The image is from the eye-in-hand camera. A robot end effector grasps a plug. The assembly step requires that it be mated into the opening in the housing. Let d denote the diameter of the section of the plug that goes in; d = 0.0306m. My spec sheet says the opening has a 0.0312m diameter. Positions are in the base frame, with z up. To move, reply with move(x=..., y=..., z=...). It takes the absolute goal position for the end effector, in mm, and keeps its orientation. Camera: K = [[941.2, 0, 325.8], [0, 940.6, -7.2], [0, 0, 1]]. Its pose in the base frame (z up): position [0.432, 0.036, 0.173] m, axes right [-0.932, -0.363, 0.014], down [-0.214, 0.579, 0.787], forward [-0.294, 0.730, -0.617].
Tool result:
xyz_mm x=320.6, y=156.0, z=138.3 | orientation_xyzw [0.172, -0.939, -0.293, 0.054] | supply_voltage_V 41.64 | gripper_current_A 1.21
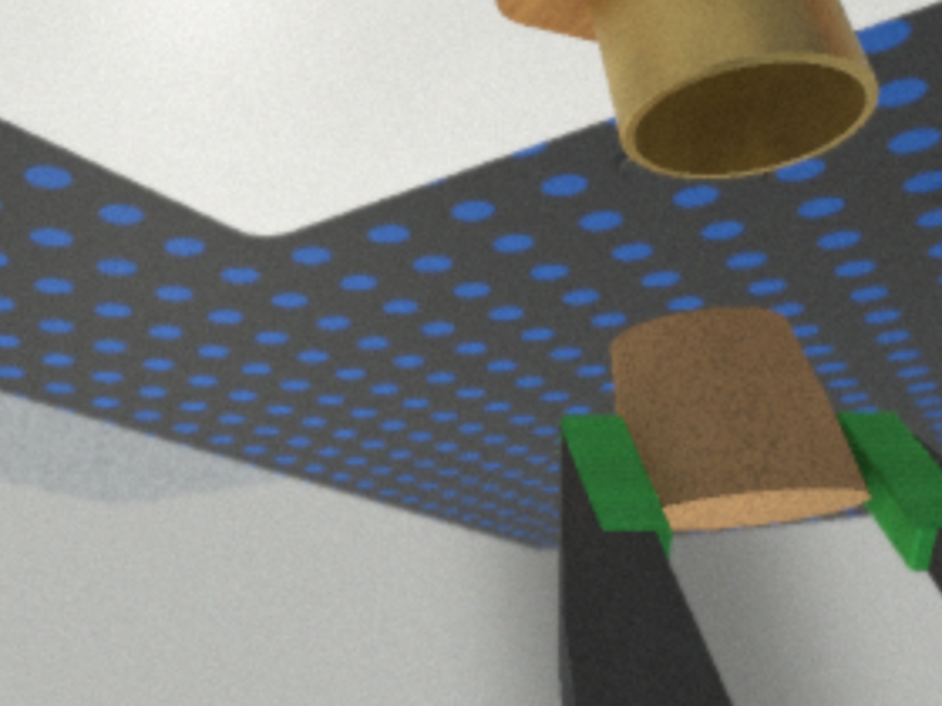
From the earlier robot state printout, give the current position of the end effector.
x=320.6, y=156.0, z=138.3

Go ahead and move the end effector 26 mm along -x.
move(x=294.6, y=156.0, z=138.3)

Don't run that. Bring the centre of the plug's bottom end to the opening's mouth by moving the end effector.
move(x=332.6, y=122.9, z=119.9)
